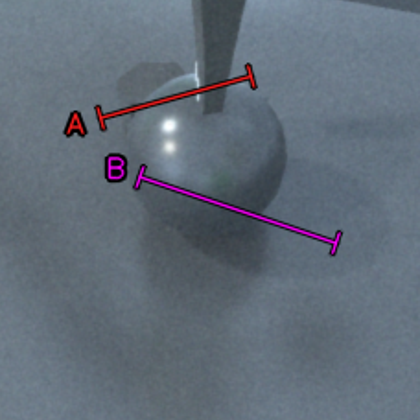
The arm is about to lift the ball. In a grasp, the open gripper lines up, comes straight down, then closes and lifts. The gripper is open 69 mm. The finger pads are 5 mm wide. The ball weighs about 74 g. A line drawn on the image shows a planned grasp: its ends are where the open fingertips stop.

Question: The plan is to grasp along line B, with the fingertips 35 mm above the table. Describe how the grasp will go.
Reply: A finger hits the ball on the way in.
